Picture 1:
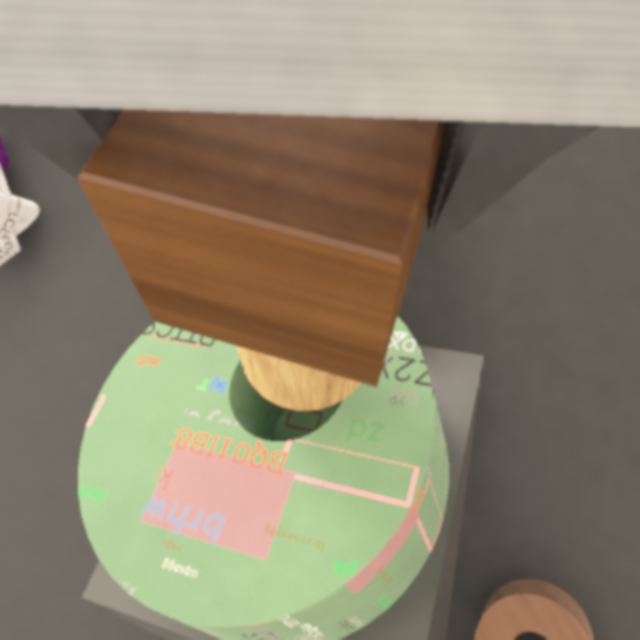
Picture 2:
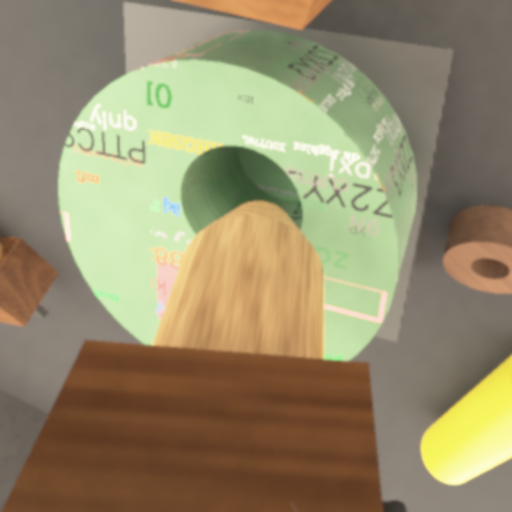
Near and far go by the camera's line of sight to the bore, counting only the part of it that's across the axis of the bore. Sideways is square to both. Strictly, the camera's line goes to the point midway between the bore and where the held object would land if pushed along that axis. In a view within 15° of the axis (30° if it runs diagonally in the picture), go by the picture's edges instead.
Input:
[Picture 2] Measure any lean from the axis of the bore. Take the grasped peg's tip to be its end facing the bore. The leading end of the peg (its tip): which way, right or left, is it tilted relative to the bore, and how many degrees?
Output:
Left, 15°
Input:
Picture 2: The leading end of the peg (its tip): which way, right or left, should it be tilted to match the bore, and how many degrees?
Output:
Right, 15°
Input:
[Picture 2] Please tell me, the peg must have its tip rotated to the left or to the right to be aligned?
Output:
To the right.
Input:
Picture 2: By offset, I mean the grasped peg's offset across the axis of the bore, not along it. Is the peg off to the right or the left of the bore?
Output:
It's off to the right.
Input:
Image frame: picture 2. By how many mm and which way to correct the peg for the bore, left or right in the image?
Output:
6.1 mm left
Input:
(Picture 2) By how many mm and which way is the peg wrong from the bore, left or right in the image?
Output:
6.1 mm right
